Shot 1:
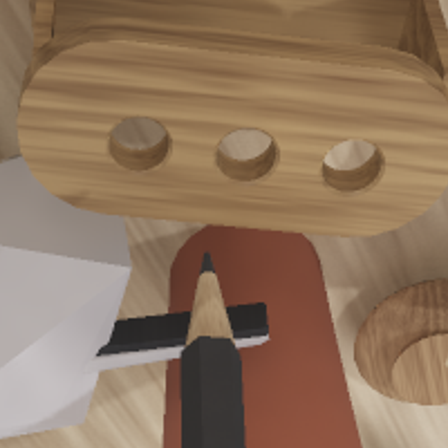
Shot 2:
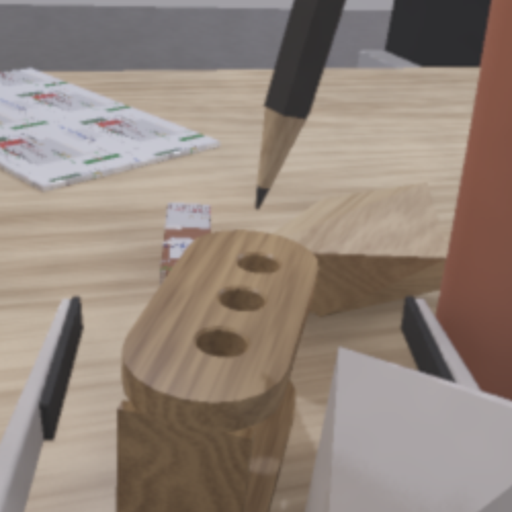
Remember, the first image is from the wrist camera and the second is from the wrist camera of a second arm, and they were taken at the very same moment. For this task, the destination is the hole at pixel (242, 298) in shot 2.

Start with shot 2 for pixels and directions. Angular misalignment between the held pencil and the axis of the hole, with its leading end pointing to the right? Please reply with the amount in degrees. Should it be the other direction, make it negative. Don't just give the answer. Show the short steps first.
Leading end at (256, 208)
30 mm back along its center line: (302, 60)
If it were straight, that would be at (274, 55)
The difference has a component of 28.2 px to the right
At about 5.56 px/mm, that's 28.2 / 5.56 = 5.1 mm
Its back end leans asin(5.1 / 30) = 10° that way, so its leading end points to the left
So: -10
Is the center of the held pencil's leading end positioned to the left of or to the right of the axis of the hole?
Right
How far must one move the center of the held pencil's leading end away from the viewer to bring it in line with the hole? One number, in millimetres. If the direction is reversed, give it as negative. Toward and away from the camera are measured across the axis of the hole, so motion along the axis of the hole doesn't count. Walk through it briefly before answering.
Shot 2: leading end at (256, 208), hole at (242, 298)
Shot 1: leading end at (206, 253), hole at (246, 157)
Let g be the gap along the axis, d the offset away from shot 2's camera, and s the offset to the right in shot 2
s ≈ 1.0 mm
In shot 2 it looks 18.1 mm out along the axis: 0.87 g + 0.49 d = 18.1
In shot 1 it looks -7.9 mm across the axis (right is positive): 0.99 d - 0.1 s = -7.9
Solving: g = 25.2 mm, d = -7.9 mm
So: +7.9
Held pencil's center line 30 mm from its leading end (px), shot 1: (212, 402)
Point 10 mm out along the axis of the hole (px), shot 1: (249, 191)
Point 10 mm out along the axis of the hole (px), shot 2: (246, 258)
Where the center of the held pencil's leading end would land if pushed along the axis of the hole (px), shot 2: (244, 316)
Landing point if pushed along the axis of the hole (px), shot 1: (201, 164)
